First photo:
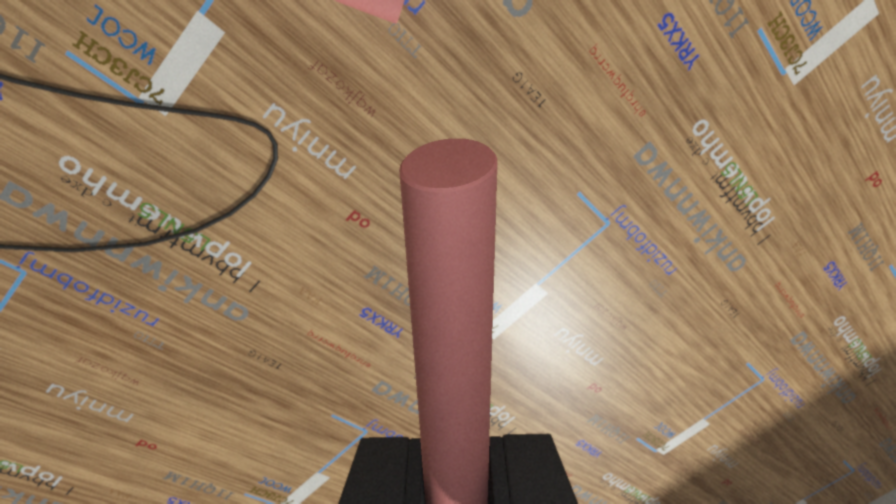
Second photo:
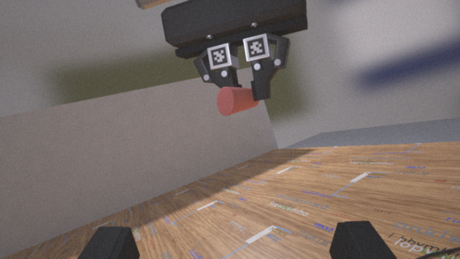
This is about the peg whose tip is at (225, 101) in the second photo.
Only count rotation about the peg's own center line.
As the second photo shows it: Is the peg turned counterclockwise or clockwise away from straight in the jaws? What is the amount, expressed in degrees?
9 degrees clockwise
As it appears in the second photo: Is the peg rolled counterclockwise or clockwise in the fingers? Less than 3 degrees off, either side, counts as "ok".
clockwise
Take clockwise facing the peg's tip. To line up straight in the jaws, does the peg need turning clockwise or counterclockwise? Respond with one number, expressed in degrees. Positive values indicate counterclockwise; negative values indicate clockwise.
9
